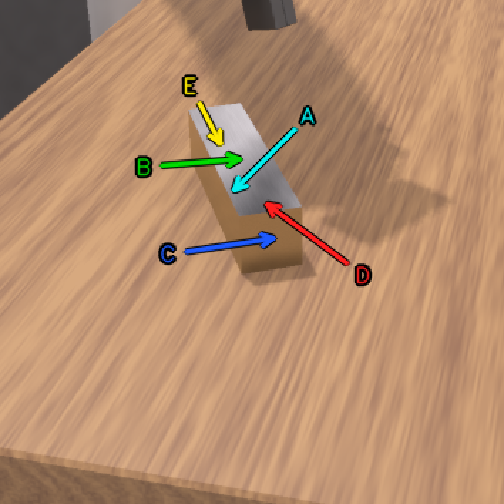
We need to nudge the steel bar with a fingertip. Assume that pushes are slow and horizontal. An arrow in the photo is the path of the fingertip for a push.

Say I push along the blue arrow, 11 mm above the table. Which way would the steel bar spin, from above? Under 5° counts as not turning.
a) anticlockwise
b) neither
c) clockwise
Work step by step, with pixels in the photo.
The push goes from [186, 251] to [273, 238].
In the photo, it goes mostly right.
The center of mass is at [240, 181]. Projected to the push's height, it's at [241, 189].
The push's line passes below the center of mass.
Pushing right, below the center of mass, turns it counterclockwise.
Answer: a
